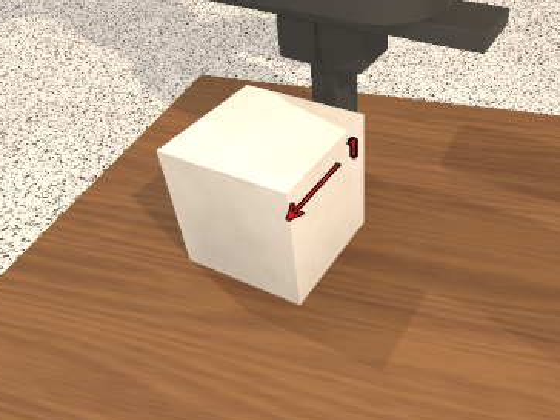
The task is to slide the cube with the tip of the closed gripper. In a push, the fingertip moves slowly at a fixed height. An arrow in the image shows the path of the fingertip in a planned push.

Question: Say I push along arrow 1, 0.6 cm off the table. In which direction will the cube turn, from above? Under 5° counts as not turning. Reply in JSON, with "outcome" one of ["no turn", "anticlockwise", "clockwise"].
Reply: {"outcome": "no turn"}
